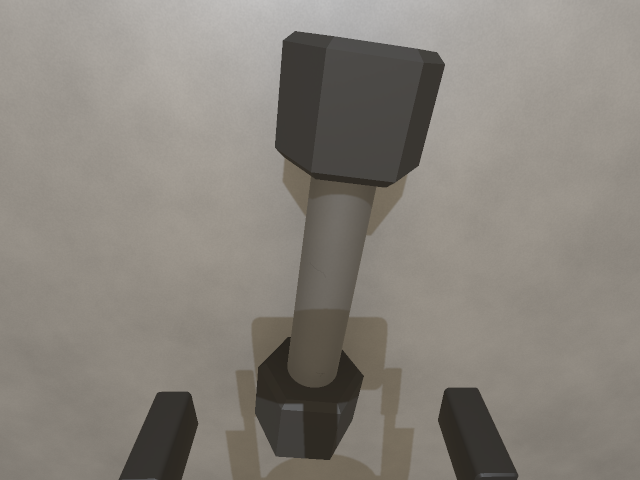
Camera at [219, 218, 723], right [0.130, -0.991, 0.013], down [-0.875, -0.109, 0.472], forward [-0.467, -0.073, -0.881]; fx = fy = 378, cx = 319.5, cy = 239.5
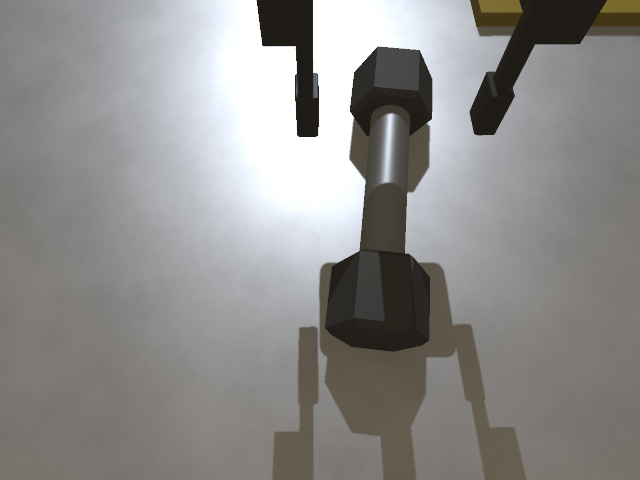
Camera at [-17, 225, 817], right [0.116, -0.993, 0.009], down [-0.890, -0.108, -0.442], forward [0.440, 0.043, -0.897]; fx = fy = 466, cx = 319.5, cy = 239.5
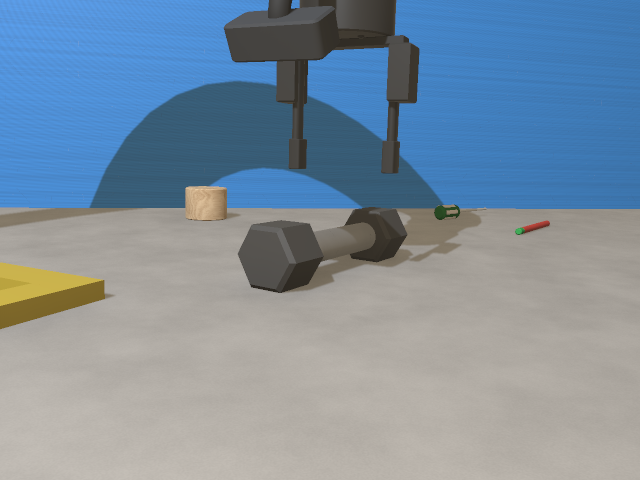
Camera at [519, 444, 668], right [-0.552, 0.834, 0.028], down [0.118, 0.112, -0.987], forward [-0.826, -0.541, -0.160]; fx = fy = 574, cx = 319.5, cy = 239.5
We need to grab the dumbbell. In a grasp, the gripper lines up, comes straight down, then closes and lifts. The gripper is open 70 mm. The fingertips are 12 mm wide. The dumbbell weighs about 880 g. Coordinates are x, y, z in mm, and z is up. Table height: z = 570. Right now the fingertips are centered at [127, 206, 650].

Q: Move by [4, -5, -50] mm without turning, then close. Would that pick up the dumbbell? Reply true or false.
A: false
